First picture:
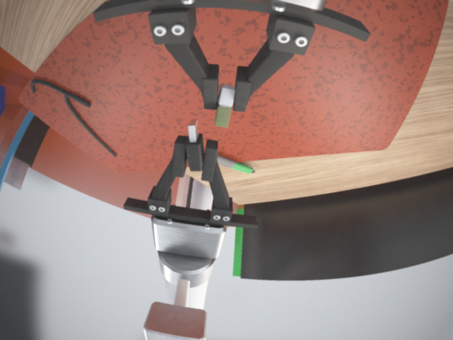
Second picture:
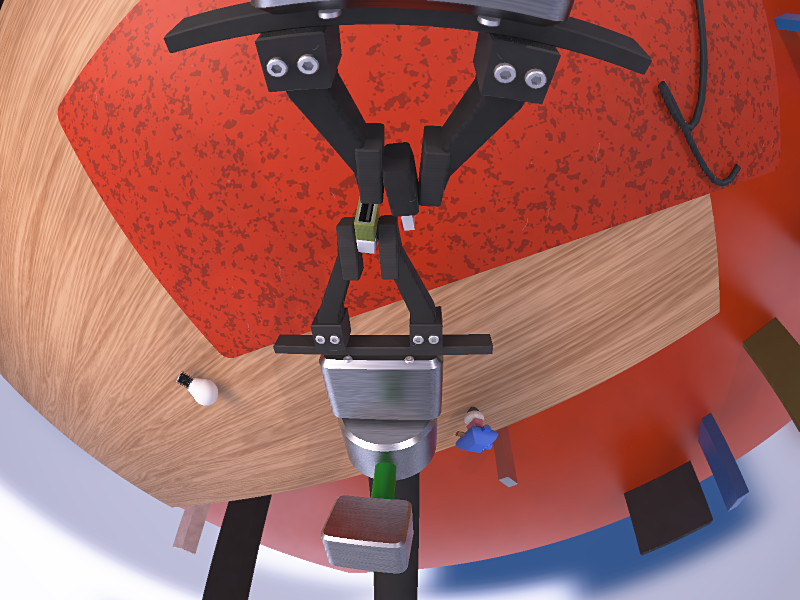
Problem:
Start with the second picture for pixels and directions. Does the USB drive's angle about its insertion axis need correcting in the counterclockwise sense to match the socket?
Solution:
No.
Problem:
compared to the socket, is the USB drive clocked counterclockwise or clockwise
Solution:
counterclockwise
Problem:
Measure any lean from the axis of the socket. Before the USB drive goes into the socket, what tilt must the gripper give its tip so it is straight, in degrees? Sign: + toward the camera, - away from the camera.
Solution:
-6.7°
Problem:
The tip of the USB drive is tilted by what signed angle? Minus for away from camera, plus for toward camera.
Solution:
+6.7°
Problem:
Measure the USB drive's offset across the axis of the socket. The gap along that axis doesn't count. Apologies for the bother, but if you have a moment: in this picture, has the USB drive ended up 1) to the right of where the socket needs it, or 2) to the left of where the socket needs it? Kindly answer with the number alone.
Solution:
1
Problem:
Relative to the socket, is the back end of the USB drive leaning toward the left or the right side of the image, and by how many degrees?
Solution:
Toward the left side, 11.3 degrees
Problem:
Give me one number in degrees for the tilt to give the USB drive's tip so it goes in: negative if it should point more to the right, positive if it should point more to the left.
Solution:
+11.3°
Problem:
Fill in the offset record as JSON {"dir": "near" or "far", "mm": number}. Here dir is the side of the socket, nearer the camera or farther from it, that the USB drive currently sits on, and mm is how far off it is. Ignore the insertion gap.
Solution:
{"dir": "near", "mm": 5.2}
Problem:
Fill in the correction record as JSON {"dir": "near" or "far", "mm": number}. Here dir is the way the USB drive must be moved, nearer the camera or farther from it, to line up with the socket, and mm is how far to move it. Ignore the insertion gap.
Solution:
{"dir": "far", "mm": 5.2}
